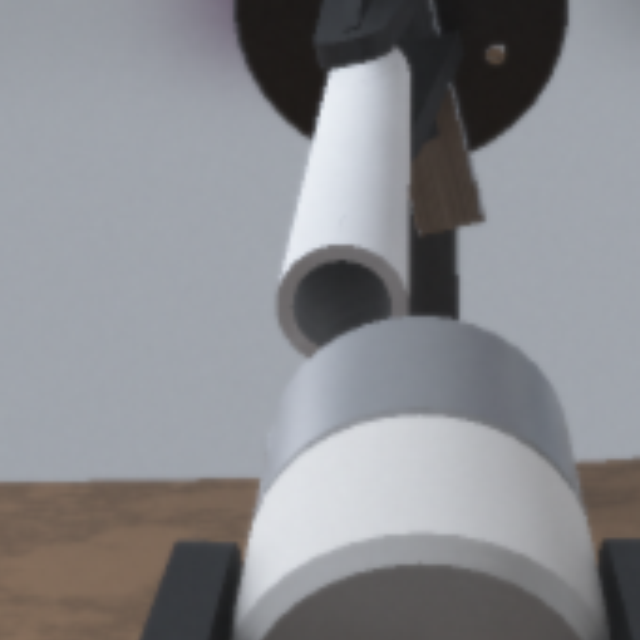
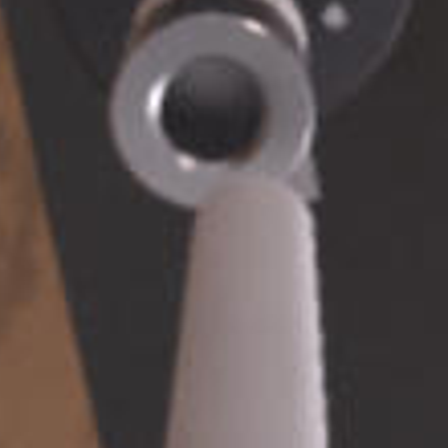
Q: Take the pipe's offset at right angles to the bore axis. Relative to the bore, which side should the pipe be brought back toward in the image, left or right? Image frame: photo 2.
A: Left

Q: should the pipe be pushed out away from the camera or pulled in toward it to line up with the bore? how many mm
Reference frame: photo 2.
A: pulled in toward the camera, 7.6 mm

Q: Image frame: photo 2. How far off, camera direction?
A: 7.6 mm too far from the camera.
